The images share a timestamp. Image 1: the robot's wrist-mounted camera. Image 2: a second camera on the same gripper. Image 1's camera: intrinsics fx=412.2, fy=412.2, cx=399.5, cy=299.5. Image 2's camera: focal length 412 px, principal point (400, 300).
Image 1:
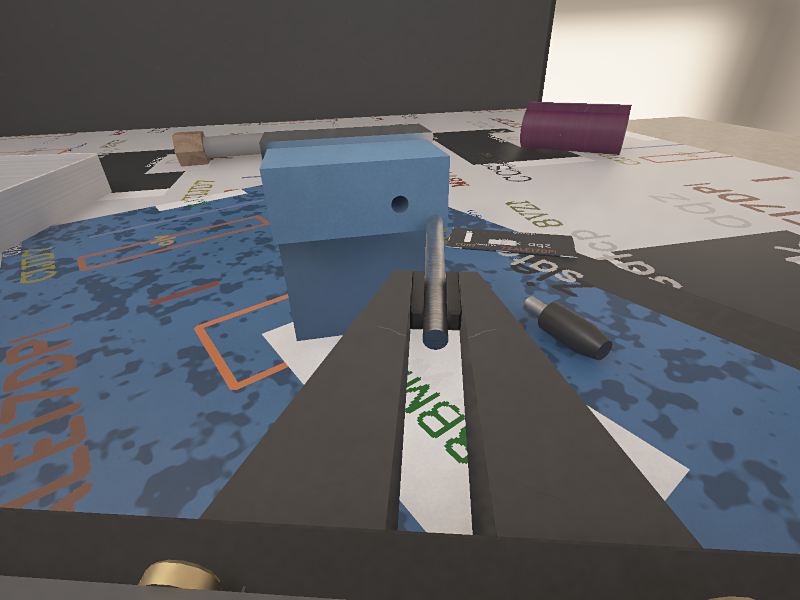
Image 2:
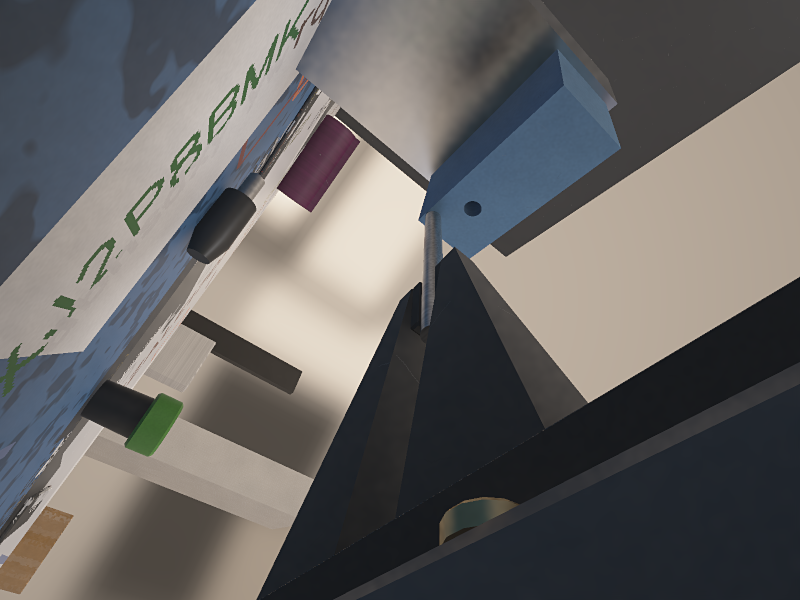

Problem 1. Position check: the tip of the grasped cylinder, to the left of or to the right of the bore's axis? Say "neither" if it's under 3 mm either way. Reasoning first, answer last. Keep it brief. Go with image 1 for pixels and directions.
Leading end at (434, 222), bore at (399, 204)
Gap along the axis ≈ 0.7 mm
Pushed straight in, it lands at (434, 221)
Its miss has a component of 34.5 px to the right
Scale that way ≈ 3.78 px/mm
Offset = 34.5 / 3.78 = 9.1 mm
Final answer: right
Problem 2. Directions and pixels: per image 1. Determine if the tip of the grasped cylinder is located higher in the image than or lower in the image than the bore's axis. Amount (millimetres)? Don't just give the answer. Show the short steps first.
Leading end at (434, 222), bore at (399, 204)
Gap along the axis ≈ 0.7 mm
Pushed straight in, it lands at (434, 221)
Its miss has a component of 19.0 px toward the bottom of the picture
Scale that way ≈ 3.74 px/mm
Offset = 19.0 / 3.74 = 5.1 mm
Final answer: lower, 5.1 mm
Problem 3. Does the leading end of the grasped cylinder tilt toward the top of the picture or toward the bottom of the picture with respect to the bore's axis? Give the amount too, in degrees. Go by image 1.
up, 2°
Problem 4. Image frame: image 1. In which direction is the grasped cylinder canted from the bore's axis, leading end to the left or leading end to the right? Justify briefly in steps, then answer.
Leading end at (434, 222)
30 mm back along its center line: (435, 280)
If it were straight, that would be at (474, 273)
The difference has a component of 37.4 px to the left
At about 4.8 px/mm, that's 37.4 / 4.8 = 7.8 mm
Its tail end leans asin(7.8 / 30) = 15° that way, so its leading end points to the right
Final answer: right
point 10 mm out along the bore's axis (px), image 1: (408, 217)
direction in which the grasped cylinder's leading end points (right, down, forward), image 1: [0.07, -0.55, 0.83]
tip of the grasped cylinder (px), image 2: (433, 218)
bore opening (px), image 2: (472, 208)
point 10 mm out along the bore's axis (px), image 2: (469, 232)
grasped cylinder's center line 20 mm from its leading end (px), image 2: (433, 253)
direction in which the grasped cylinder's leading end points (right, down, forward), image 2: [0.07, -0.55, 0.83]
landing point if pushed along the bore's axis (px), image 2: (433, 217)
